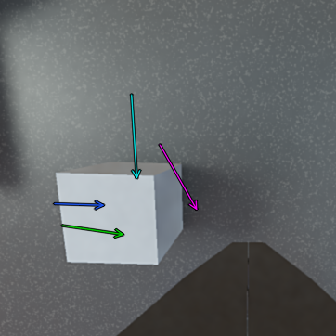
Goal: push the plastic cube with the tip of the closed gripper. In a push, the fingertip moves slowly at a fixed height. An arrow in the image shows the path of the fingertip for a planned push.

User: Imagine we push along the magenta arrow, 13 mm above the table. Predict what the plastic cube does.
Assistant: It slides, and turns clockwise by about 45° (seen from above).
